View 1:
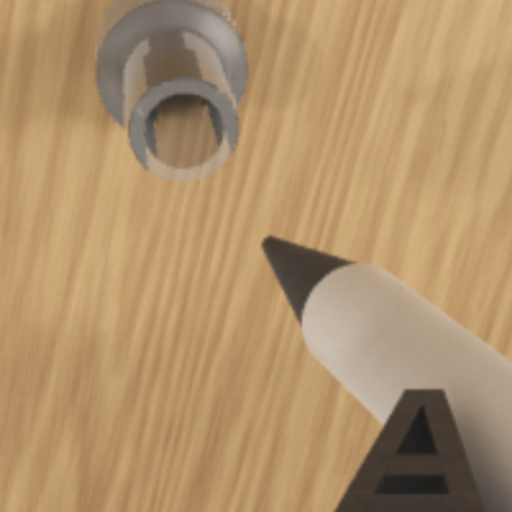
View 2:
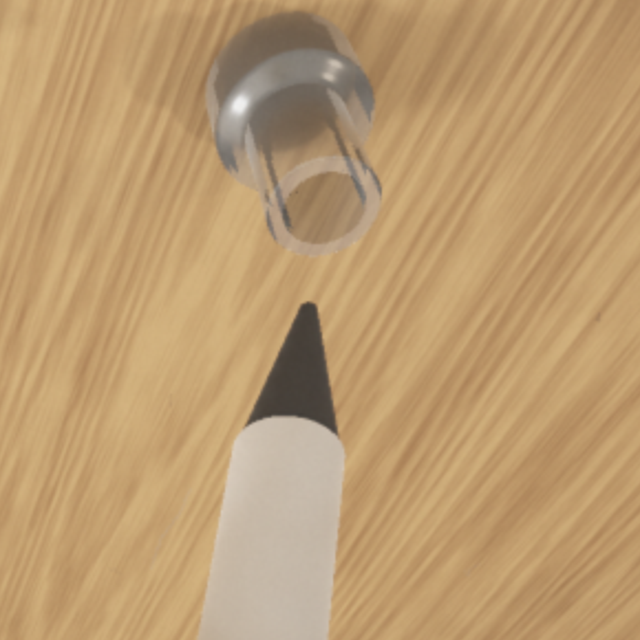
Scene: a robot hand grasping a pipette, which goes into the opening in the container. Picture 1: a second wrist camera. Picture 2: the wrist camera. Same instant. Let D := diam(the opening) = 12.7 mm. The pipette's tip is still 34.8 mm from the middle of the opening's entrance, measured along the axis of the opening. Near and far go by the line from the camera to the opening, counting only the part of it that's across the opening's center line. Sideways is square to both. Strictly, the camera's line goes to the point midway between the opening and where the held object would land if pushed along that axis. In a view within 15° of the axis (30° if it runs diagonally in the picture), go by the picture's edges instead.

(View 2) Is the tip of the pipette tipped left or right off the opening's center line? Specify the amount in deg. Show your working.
Tip at (308, 308)
50 mm back along its center line: (266, 606)
If it were straight, that would be at (391, 587)
The difference has a component of 125.9 px left
At about 10.2 px/mm, that's 125.9 / 10.2 = 12.3 mm
Its tail end leans asin(12.3 / 50) = 14° that way, so its tip points right
Answer: 14° right
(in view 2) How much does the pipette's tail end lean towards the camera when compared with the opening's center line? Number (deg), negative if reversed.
0
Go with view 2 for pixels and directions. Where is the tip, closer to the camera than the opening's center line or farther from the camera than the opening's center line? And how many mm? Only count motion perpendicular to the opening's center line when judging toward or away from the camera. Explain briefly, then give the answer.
View 2: tip at (308, 308), opening at (323, 208)
View 1: tip at (269, 244), opening at (184, 131)
Let g be the gap along the axis, d the offset away from view 2's camera, and s the offset to the right in view 2
s ≈ -6.2 mm
In view 2 it looks 11.6 mm out along the axis: 0.52 g + 0.85 d + 0.03 s = 11.6
In view 1 it looks 17.0 mm out along the axis: 0.35 g - 0.89 d + 0.28 s = 17.0
Solving: g = 34.7 mm, d = -7.4 mm
Answer: 7.4 mm closer
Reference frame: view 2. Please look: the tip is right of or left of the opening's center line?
Left
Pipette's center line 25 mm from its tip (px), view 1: (345, 309)
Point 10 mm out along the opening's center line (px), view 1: (188, 153)
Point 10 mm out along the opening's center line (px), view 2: (335, 240)
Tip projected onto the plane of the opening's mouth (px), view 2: (271, 185)
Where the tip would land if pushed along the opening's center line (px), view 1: (240, 151)
